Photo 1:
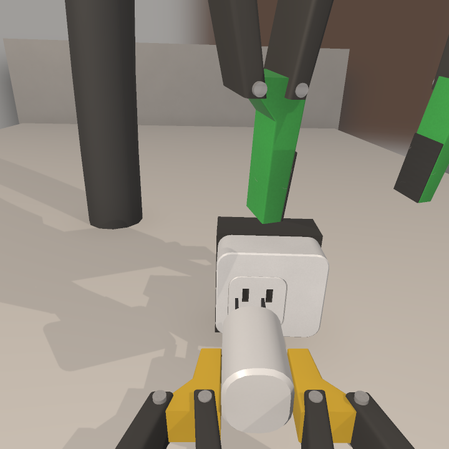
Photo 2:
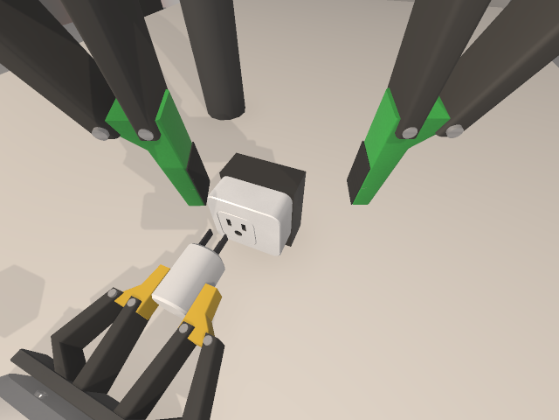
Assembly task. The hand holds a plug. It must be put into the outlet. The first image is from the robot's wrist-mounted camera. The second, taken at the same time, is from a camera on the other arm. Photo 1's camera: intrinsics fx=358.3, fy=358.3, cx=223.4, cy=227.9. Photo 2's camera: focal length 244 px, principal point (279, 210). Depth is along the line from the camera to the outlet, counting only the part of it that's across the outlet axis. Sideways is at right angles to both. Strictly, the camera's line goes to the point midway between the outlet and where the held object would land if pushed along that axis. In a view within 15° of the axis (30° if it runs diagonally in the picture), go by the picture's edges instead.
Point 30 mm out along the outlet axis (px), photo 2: (216, 261)
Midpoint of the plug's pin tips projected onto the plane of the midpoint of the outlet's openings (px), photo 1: (247, 295)
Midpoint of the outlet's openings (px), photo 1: (256, 303)
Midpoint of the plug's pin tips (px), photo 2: (220, 237)

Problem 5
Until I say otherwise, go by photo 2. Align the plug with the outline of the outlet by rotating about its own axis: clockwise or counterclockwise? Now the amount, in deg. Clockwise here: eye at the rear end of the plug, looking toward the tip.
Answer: Clockwise, 2°
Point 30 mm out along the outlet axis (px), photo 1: (261, 341)
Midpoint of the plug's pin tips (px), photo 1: (249, 311)

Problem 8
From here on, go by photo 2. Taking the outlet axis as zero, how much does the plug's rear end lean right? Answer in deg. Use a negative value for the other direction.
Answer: 0
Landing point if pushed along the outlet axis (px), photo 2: (230, 223)
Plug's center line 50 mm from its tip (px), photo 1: (256, 393)
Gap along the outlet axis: 14 mm
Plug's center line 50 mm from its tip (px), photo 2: (177, 302)

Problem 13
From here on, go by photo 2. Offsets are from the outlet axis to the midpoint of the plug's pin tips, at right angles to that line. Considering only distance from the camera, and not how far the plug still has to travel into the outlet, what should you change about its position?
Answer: Move it farther from the camera
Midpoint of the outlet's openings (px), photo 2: (237, 228)
